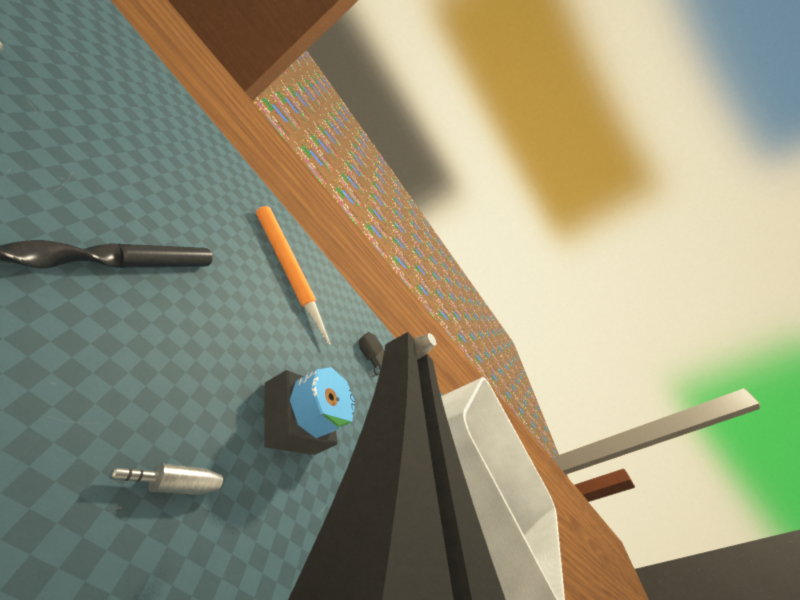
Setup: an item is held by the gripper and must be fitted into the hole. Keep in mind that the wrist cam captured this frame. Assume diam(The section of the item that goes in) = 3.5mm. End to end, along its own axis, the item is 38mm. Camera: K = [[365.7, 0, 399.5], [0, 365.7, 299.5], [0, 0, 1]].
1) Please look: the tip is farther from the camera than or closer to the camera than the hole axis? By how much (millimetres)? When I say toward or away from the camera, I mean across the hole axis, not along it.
closer, 0.4 mm
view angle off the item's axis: 55°
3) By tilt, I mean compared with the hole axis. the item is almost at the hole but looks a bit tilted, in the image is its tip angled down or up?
its tip is angled down.
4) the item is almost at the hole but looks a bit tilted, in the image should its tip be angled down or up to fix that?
its tip should be angled up.
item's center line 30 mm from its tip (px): (418, 347)
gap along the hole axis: 24.7 mm
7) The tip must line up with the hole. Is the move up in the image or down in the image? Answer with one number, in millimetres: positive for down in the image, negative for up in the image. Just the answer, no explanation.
0.5
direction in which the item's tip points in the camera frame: [-0.75, 0.51, 0.42]
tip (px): (369, 375)
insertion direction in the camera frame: [-0.82, 0.48, 0.32]
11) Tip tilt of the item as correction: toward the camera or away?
As correction, the tip should be tilted 7° toward the camera.
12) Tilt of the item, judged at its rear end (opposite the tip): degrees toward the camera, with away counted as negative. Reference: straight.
7°
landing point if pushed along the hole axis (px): (330, 396)
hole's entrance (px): (331, 396)
